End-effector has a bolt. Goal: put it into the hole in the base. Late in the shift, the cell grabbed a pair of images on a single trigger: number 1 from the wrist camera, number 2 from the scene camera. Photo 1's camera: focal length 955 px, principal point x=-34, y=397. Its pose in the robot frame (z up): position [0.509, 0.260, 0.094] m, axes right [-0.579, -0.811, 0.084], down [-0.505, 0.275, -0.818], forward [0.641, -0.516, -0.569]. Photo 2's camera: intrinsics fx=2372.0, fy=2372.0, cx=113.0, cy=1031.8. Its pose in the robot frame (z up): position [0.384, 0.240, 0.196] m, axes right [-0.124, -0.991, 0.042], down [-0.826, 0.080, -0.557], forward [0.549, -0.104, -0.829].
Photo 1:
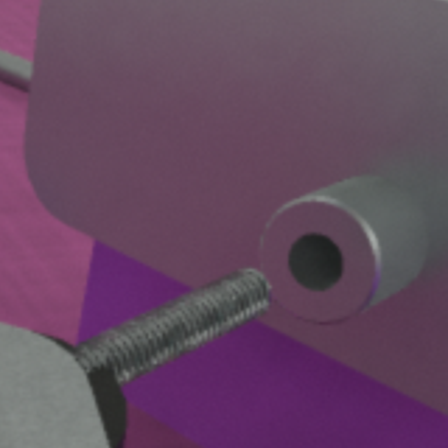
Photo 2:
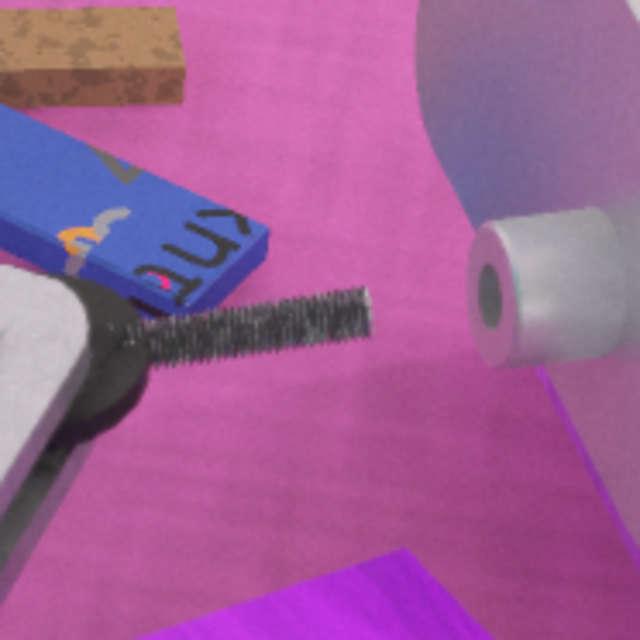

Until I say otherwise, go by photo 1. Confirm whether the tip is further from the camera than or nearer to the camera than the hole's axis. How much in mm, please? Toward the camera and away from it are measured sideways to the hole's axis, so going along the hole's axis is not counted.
nearer, 0.5 mm
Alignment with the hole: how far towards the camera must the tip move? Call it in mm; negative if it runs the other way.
-0.5
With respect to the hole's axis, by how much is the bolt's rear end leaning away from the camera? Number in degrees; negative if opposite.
+8.4
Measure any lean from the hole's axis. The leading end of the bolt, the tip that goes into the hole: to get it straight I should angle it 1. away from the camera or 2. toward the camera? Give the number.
1
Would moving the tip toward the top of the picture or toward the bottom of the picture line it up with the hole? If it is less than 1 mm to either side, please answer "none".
none
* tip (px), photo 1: x=252, y=291
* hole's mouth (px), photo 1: x=315, y=262
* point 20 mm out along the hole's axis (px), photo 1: x=198, y=318
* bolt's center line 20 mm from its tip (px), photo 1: x=94, y=368
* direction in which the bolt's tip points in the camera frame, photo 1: [0.80, -0.37, 0.46]
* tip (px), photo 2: x=368, y=312
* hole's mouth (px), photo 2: x=490, y=297
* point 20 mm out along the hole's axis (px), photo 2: x=283, y=324
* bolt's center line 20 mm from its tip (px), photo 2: x=152, y=344
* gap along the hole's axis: 12.0 mm
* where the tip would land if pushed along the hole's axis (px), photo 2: x=491, y=295
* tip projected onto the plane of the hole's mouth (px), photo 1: x=318, y=259
